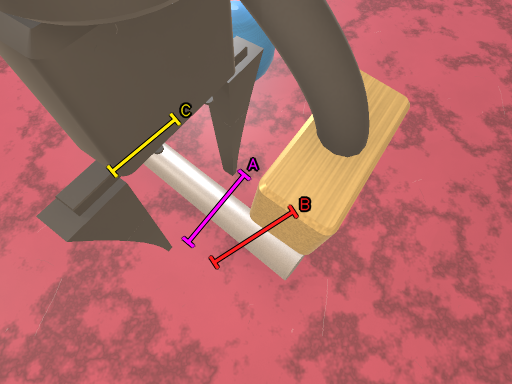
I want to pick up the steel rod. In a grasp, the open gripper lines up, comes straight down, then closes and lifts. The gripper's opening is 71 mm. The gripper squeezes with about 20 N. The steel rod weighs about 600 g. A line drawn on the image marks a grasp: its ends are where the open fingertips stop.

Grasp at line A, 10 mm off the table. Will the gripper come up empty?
No.

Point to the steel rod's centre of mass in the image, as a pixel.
(216, 203)
